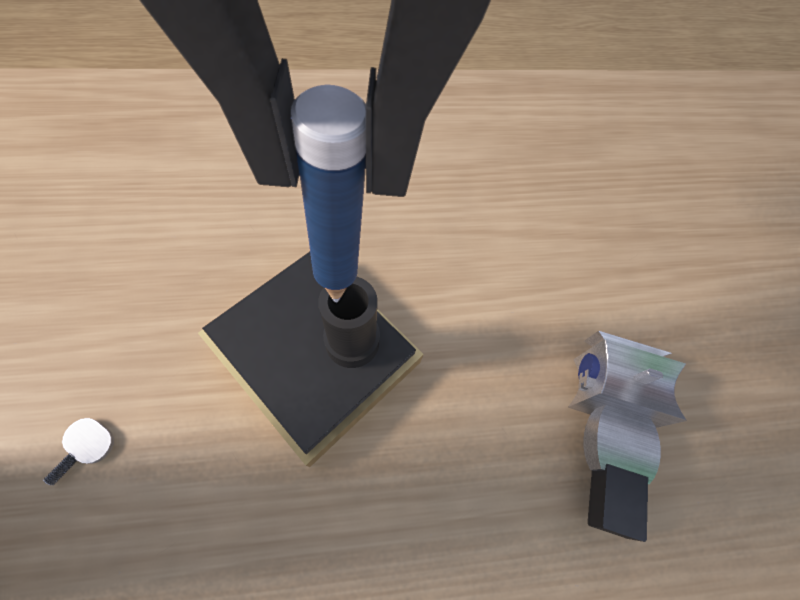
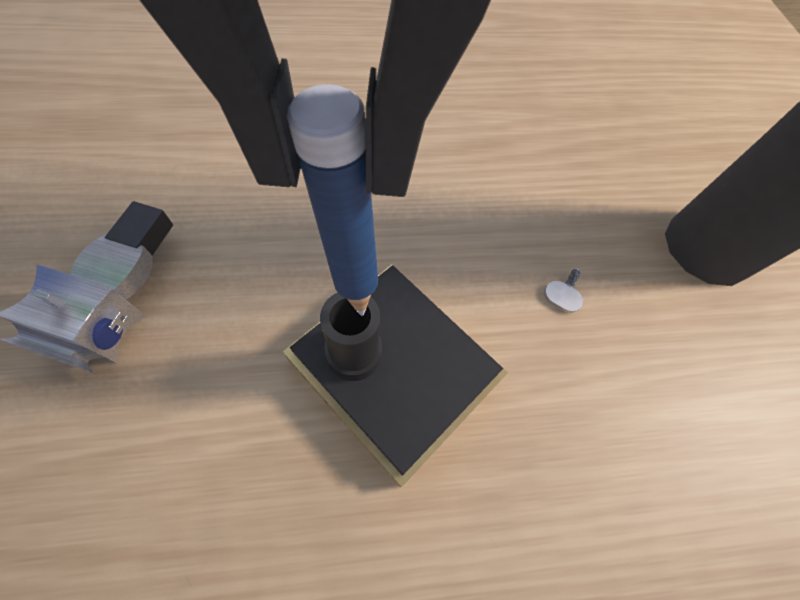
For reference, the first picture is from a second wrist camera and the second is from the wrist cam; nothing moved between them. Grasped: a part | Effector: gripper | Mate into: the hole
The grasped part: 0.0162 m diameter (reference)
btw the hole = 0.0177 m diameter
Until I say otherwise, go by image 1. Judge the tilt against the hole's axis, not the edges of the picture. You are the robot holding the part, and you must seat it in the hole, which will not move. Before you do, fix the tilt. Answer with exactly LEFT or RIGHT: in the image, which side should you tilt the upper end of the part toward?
LEFT
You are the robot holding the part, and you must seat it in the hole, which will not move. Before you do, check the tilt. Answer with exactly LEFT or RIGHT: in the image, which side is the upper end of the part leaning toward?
RIGHT
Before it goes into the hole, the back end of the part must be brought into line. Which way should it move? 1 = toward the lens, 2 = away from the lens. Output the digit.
2
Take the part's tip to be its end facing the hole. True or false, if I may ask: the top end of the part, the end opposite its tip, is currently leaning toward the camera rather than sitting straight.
True
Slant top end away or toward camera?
away
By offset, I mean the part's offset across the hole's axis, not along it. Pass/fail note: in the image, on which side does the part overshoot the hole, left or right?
Left
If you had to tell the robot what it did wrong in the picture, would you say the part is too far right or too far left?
I'd say it's too far left.
